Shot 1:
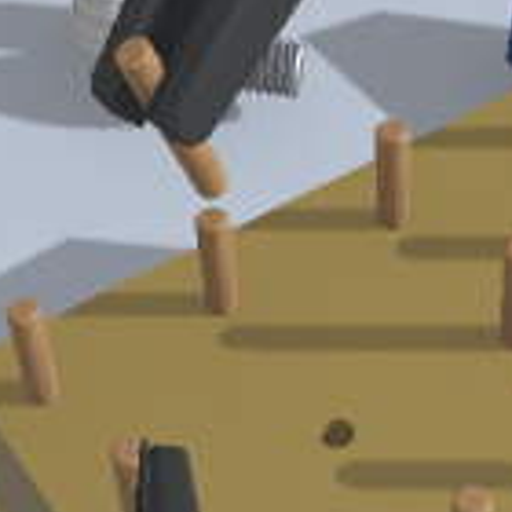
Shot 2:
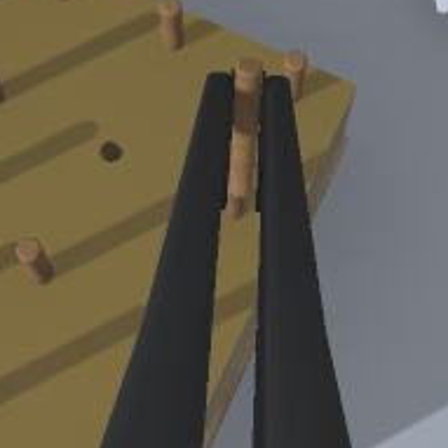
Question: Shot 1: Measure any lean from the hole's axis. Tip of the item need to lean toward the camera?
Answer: Yes
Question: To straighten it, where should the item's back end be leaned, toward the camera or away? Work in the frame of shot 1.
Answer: It should be leaned away from the camera.
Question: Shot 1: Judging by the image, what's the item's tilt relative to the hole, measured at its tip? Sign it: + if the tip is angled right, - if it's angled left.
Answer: 13.1°
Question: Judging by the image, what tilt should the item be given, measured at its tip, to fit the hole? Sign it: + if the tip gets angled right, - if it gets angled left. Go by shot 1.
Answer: -13.1°
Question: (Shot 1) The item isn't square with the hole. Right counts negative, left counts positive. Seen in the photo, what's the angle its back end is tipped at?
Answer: 13.1°
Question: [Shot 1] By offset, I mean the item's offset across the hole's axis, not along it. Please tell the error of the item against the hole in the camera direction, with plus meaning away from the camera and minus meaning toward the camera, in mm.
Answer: +29 mm
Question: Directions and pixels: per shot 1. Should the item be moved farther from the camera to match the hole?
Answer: No
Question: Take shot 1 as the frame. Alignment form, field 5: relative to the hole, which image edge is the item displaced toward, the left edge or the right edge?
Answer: Left edge
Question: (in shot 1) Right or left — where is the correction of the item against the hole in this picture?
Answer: Right
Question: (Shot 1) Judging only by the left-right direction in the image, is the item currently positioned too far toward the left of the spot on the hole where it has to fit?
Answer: Yes
